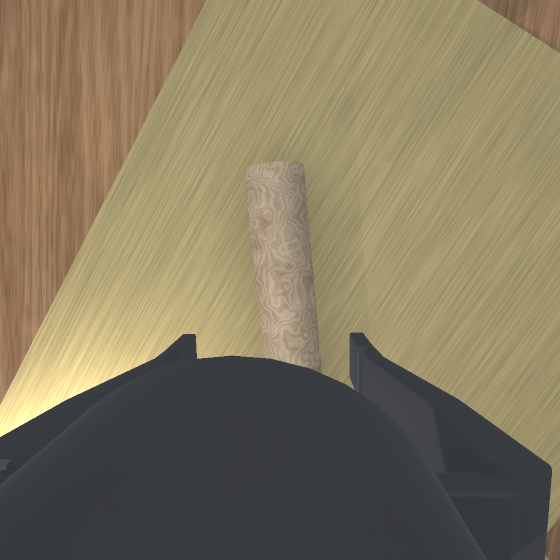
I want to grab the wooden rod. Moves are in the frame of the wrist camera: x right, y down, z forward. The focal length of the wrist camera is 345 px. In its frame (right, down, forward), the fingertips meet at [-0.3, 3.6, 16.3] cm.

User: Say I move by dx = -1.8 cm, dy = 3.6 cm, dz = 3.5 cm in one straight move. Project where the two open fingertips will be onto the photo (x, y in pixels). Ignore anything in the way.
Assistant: [181, 404] and [305, 404]

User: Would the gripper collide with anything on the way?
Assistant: No
